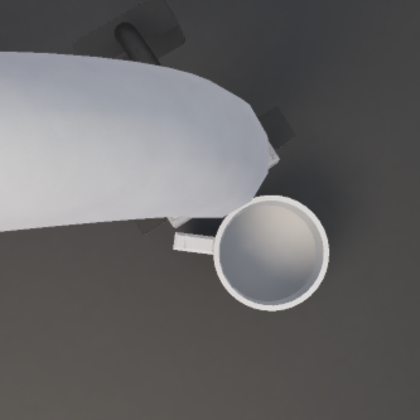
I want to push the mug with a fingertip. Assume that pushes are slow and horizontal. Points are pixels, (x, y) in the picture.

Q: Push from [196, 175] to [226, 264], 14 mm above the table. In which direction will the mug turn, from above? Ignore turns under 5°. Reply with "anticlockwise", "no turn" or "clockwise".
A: anticlockwise
